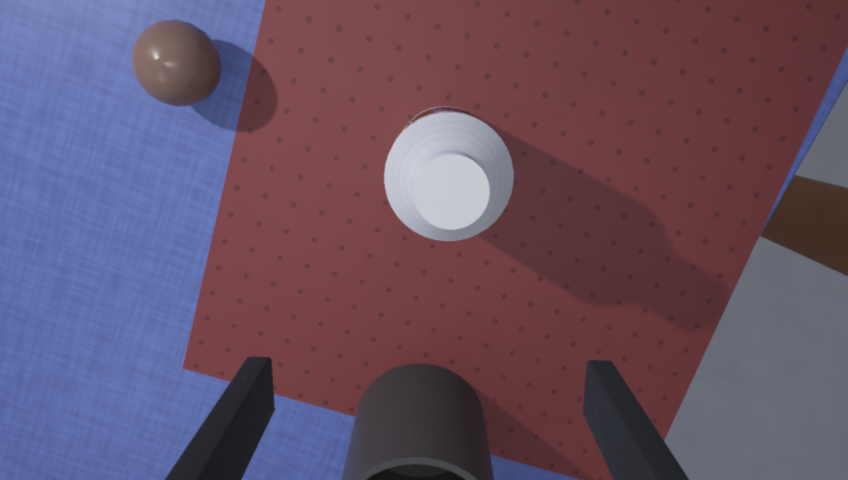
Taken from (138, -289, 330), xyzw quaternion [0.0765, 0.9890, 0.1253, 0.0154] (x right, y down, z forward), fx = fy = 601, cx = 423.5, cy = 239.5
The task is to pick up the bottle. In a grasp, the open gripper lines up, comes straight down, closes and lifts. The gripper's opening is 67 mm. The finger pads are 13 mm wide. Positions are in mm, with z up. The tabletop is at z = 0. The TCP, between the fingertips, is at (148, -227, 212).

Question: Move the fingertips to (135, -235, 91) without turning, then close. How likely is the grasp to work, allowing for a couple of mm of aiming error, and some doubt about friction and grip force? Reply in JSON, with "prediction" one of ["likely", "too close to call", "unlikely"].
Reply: {"prediction": "too close to call"}

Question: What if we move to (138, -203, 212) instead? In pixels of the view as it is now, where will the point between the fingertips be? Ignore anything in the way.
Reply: (485, 474)

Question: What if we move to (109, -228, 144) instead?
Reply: (548, 265)
